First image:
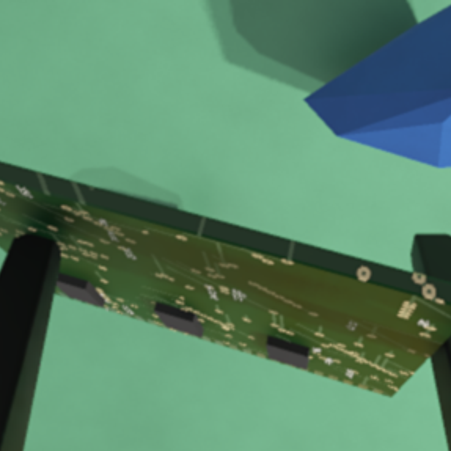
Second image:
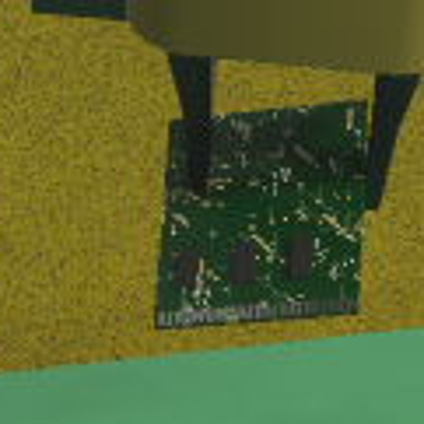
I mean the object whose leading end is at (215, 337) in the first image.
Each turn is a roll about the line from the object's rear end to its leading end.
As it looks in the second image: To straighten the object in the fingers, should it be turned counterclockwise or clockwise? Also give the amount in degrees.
clockwise, 15.2°

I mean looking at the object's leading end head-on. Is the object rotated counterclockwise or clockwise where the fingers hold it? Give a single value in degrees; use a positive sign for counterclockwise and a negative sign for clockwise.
15.2
